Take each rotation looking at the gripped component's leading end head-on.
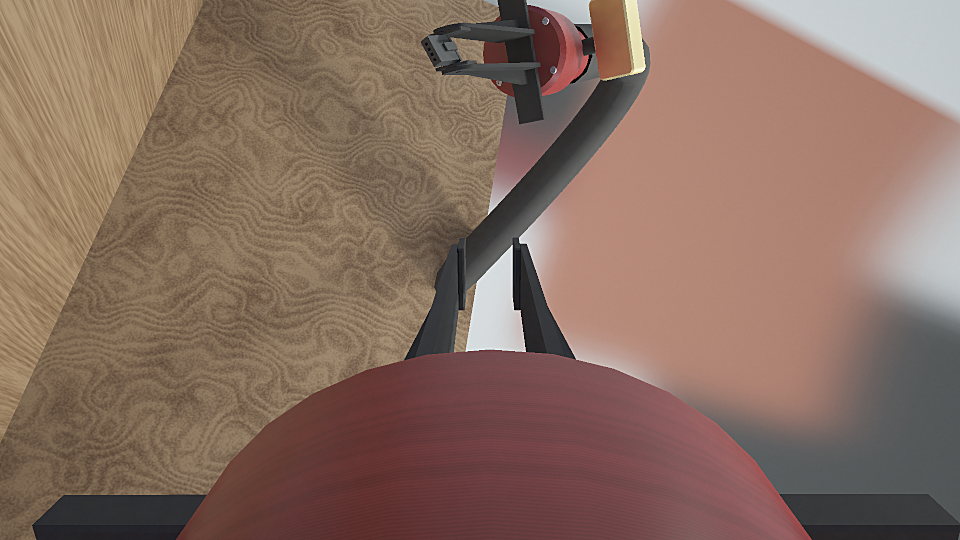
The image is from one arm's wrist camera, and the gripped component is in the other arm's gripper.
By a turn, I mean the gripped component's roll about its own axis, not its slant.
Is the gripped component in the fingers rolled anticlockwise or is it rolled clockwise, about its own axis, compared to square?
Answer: Anticlockwise
